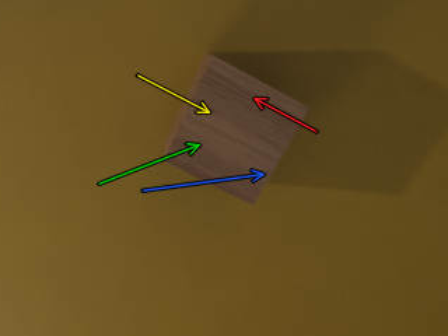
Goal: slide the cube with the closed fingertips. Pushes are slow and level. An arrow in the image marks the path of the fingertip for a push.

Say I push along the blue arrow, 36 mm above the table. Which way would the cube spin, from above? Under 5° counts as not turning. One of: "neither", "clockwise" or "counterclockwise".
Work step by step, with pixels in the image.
The push goes from [142, 190] to [263, 174].
In the image, it goes mostly right.
The center of mass is at [229, 127].
The push's line passes below the center of mass.
Pushing right, below the center of mass, turns it counterclockwise.
Answer: counterclockwise
